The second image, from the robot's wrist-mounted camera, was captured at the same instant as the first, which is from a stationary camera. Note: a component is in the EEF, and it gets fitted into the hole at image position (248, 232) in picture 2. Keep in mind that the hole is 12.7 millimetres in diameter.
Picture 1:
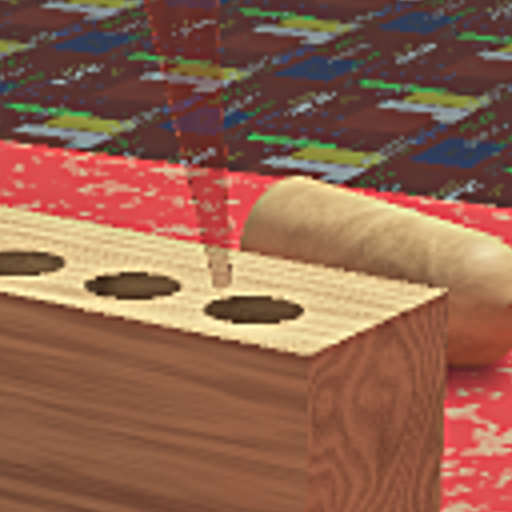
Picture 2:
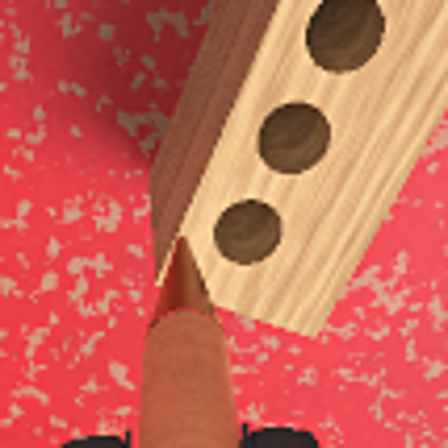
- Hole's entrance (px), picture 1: (253, 310)
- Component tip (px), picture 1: (222, 286)
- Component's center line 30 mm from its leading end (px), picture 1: (187, 45)
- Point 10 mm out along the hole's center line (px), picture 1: (254, 232)
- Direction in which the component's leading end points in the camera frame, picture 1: [0.14, 0.93, 0.33]
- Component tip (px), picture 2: (182, 242)
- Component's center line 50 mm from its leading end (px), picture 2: (185, 345)
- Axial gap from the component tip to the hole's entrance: 6.5 mm
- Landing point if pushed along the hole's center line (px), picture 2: (180, 227)
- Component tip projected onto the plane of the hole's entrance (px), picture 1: (222, 337)
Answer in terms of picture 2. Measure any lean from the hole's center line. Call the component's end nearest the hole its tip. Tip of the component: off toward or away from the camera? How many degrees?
Away, 9°
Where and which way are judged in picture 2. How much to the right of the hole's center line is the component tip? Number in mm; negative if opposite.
-11.8
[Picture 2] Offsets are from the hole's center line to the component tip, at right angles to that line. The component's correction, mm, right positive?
11.8 mm
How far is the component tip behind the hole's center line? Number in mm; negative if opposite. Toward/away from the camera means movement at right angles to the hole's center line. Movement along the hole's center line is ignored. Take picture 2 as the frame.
-3.9
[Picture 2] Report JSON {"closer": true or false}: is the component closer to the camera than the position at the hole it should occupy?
{"closer": true}
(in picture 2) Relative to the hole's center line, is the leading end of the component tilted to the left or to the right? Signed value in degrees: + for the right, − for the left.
+1
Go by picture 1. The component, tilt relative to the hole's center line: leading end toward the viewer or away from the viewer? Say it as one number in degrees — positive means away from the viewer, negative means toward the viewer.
+1
